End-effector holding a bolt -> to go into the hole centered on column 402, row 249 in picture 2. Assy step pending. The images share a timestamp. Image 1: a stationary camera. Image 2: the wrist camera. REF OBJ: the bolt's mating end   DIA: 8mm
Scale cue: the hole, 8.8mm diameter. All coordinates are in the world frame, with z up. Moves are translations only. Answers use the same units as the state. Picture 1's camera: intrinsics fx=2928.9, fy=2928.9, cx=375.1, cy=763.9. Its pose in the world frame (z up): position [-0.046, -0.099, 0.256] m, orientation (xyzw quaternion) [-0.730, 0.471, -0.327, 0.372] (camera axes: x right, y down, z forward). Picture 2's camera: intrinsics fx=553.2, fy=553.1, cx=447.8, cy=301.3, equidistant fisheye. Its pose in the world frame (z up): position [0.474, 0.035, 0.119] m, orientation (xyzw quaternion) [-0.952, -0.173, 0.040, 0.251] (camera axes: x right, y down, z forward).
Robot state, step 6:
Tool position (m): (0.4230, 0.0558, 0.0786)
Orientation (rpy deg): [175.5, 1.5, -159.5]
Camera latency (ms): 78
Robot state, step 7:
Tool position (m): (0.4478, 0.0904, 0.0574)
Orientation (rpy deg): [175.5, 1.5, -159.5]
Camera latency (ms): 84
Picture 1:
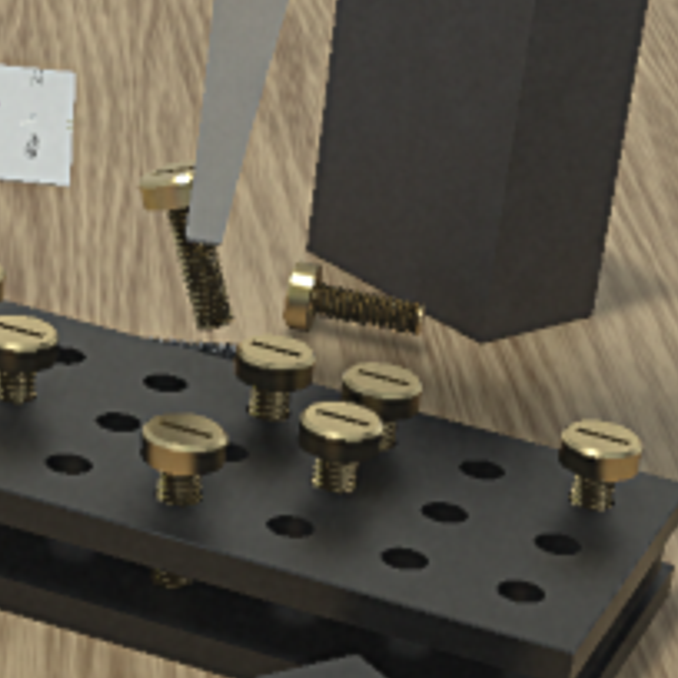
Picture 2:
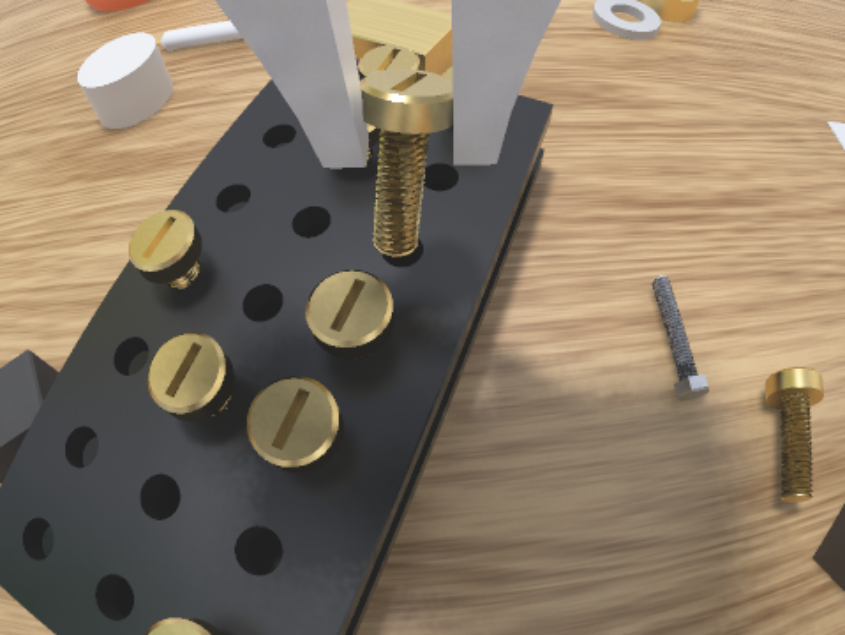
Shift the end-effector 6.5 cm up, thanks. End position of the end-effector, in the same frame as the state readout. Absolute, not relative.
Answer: (0.4478, 0.0904, 0.1224)
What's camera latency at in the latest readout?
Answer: 84 ms
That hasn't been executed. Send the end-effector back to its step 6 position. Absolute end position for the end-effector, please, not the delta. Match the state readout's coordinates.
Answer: (0.4230, 0.0558, 0.0786)
